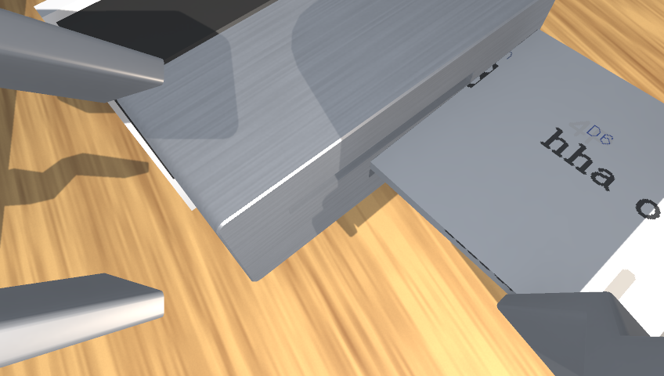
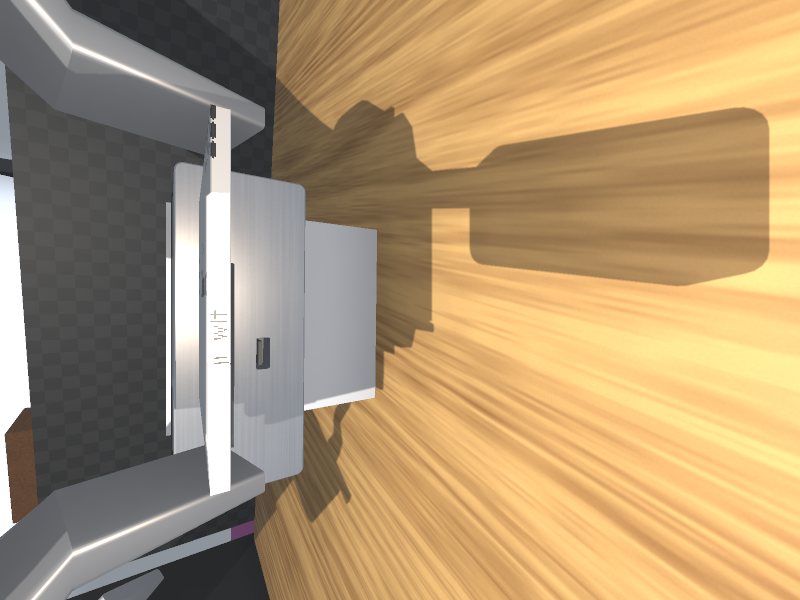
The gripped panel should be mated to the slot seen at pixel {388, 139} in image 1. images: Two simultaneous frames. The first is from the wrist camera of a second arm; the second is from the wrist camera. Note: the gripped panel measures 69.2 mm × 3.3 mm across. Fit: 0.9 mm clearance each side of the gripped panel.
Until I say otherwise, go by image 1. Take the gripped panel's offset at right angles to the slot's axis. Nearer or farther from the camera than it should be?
farther
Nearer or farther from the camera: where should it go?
nearer
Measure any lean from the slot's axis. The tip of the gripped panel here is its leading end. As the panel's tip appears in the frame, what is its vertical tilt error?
Tip tilted down
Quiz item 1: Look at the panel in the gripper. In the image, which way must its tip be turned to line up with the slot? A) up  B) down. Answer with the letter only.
A
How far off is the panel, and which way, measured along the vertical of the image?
22.4 mm toward the top
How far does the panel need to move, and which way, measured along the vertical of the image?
22.4 mm toward the bottom
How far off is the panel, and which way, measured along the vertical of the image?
22.4 mm toward the top
